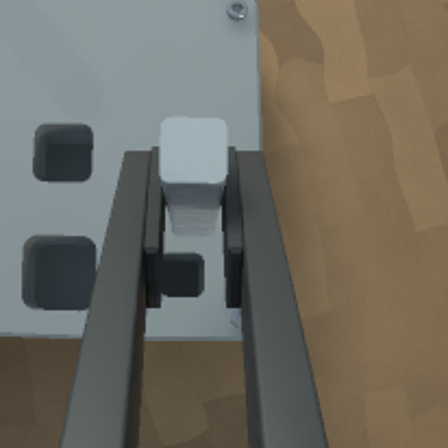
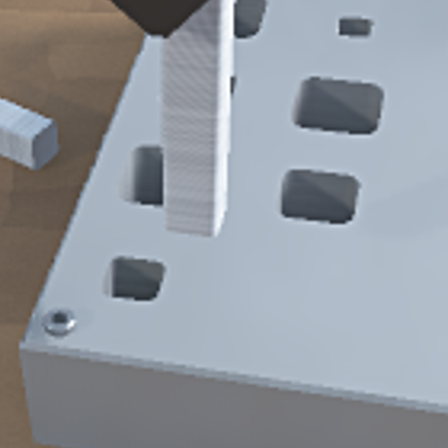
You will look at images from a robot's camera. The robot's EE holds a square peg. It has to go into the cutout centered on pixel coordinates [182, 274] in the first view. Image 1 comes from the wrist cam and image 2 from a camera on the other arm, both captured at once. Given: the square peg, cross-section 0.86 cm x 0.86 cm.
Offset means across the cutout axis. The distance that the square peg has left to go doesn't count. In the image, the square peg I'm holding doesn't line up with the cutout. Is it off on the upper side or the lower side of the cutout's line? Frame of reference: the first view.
upper

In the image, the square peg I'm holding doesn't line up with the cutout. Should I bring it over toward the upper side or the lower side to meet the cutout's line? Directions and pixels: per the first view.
lower

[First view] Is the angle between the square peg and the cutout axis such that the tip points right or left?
Right

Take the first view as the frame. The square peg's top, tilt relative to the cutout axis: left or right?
Left

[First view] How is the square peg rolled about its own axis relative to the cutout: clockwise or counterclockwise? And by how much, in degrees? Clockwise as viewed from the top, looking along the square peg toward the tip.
0°
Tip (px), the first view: (193, 216)
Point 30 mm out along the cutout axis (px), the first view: (187, 262)
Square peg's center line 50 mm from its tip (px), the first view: (193, 162)
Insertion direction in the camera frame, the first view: [-0.05, 0.28, 0.96]
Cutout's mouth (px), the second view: (133, 278)
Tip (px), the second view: (194, 217)
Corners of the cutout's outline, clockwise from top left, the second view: (112, 255), (168, 263), (155, 302), (97, 294)
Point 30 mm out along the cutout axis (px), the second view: (126, 127)
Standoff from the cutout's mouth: 16.4 mm
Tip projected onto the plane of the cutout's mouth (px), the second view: (193, 294)
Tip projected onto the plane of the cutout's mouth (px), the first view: (190, 227)

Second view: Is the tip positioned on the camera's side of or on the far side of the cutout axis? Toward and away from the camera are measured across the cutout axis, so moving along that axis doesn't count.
Camera's side
